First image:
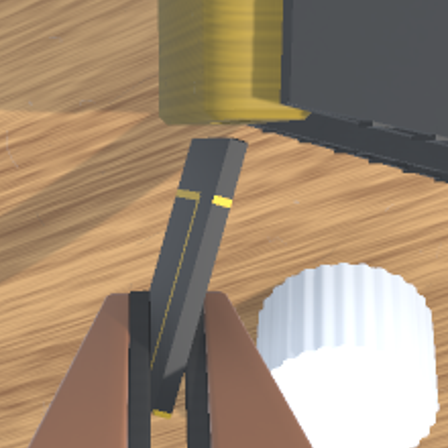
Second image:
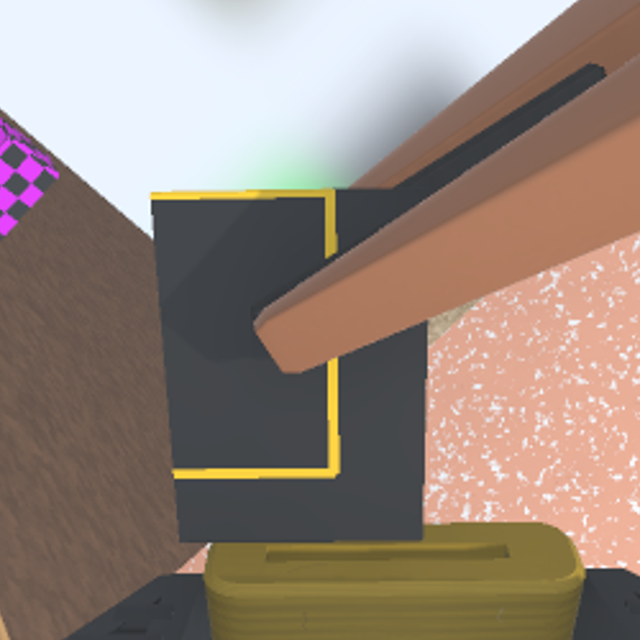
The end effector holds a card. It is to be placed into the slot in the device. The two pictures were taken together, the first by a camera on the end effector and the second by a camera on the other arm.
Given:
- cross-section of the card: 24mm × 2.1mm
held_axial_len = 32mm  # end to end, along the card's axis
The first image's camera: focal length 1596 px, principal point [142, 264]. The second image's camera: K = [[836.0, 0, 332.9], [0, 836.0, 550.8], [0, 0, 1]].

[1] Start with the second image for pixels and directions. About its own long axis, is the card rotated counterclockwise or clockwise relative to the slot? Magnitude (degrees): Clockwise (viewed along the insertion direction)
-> Clockwise, 0.8°

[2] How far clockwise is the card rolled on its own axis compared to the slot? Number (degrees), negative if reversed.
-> +0.8

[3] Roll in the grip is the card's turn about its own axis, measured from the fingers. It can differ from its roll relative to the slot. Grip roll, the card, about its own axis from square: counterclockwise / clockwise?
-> Clockwise

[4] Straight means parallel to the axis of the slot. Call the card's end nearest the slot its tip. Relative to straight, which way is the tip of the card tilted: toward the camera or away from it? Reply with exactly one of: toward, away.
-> toward

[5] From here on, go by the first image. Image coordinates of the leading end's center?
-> [218, 139]

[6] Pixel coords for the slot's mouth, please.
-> [230, 122]

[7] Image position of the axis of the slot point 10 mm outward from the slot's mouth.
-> [231, 211]

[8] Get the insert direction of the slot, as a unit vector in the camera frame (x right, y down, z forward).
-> [-0.01, -1.00, -0.07]

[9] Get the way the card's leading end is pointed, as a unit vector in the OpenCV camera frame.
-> [0.27, -0.96, -0.03]

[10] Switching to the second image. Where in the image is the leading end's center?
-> [301, 539]

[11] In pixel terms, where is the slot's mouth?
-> [387, 552]

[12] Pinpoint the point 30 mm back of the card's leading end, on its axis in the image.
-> [291, 214]

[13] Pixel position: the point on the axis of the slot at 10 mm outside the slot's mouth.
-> [389, 467]

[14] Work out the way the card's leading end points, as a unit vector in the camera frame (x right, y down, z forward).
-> [0.01, 0.94, 0.35]

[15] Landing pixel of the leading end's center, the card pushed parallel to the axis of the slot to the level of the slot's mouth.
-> [301, 554]

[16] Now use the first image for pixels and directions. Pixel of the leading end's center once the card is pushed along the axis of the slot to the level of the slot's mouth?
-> [218, 124]
